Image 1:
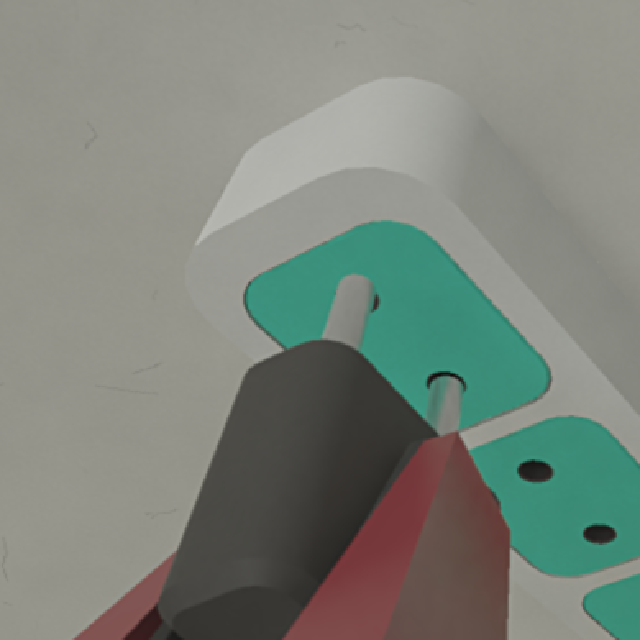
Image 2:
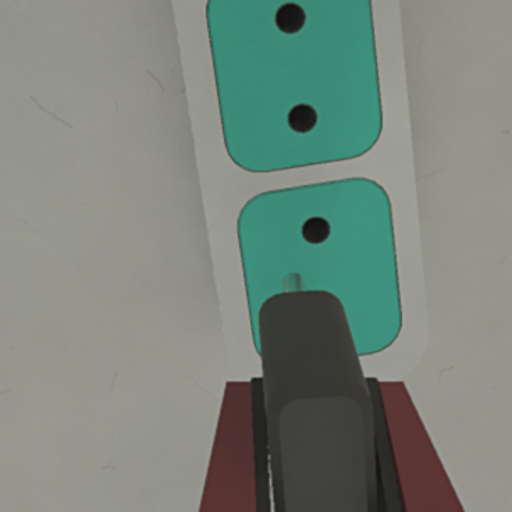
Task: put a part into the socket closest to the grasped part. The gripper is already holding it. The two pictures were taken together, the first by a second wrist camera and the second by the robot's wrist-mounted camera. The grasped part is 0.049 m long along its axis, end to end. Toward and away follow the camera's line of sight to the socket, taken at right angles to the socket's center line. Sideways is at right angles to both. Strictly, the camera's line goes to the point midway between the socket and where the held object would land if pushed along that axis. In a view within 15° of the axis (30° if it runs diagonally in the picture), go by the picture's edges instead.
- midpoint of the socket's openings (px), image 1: (403, 343)
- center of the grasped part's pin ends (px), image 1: (404, 338)
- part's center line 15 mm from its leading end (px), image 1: (386, 423)
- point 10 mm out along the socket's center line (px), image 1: (388, 396)
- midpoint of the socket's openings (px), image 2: (321, 275)
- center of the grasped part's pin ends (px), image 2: (296, 328)
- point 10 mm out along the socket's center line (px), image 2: (331, 296)
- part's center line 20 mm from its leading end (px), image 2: (306, 384)
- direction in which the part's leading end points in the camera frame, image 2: [0.00, -0.27, 0.96]
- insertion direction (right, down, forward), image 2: [-0.07, -0.24, 0.97]
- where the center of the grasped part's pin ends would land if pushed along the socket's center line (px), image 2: (289, 309)
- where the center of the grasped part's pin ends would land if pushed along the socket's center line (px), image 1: (416, 295)
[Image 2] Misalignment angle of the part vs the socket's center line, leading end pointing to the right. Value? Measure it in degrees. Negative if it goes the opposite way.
5
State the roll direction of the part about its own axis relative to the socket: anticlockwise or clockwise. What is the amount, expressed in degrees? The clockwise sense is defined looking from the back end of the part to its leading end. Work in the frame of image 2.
3° clockwise
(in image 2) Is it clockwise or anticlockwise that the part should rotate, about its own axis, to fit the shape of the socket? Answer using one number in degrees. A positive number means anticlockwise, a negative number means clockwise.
3
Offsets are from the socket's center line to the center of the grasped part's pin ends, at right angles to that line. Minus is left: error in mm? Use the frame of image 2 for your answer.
-8 mm
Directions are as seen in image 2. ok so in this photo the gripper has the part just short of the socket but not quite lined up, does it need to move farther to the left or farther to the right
farther to the right
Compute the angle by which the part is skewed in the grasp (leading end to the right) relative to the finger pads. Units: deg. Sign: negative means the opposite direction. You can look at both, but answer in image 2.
0
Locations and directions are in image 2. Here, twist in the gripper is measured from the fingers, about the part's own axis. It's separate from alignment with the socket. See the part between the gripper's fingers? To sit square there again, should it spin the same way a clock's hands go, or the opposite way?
It should spin the same way as a clock's hands, by 5°.
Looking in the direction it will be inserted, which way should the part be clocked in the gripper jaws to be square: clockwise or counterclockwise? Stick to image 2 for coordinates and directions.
Clockwise
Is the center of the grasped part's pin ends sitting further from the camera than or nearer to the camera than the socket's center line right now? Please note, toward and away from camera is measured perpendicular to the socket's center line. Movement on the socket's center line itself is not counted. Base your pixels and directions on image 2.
further
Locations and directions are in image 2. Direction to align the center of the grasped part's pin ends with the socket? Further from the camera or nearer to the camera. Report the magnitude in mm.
4 mm nearer
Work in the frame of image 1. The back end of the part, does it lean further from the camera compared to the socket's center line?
no
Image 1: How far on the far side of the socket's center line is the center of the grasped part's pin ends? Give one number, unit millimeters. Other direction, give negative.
-9
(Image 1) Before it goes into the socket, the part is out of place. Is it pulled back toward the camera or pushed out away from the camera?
Pulled back
